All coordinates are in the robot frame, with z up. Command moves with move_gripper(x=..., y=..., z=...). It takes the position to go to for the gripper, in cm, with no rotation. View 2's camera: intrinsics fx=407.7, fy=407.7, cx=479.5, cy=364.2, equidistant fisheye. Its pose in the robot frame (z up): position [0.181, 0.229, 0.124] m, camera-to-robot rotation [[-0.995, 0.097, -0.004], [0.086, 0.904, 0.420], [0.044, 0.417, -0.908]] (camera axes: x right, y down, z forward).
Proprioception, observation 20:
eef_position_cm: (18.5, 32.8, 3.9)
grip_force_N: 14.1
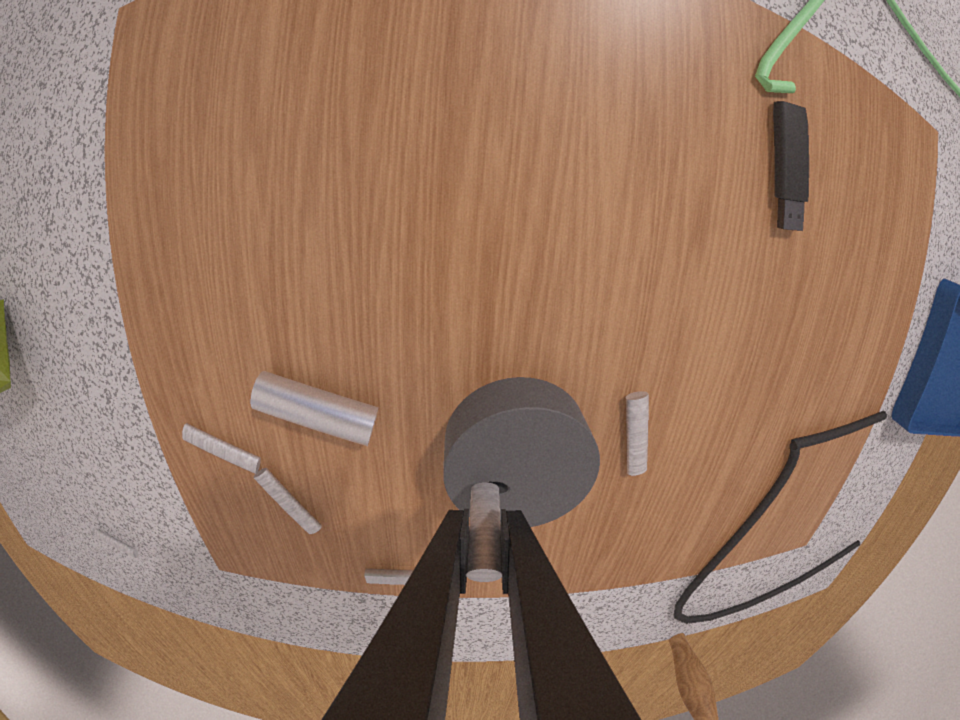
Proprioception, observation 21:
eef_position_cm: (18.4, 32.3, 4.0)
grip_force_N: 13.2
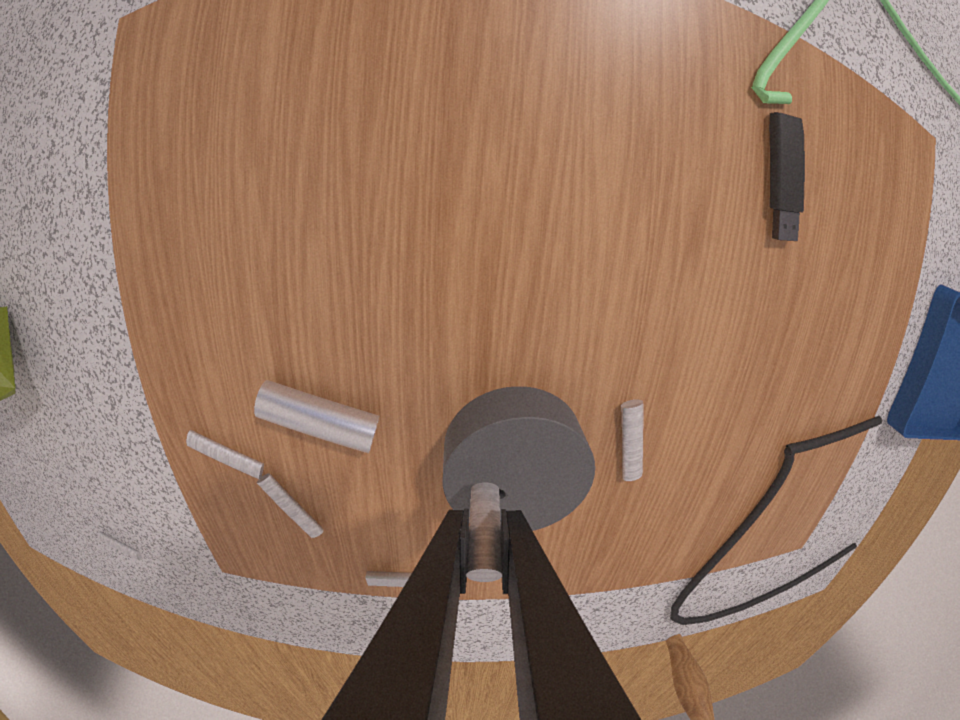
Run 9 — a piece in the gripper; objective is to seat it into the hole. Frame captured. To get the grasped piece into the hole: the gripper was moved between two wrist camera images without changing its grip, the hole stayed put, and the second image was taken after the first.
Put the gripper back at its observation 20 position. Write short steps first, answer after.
Now at (18.4, 32.3, 4.0)
Move by (0.1, 0.5, -0.1)
x: 18.4 + 0.1 = 18.5
y: 32.3 + 0.5 = 32.8
z: 4.0 - 0.1 = 3.9
Final answer: move_gripper(x=18.5, y=32.8, z=3.9)
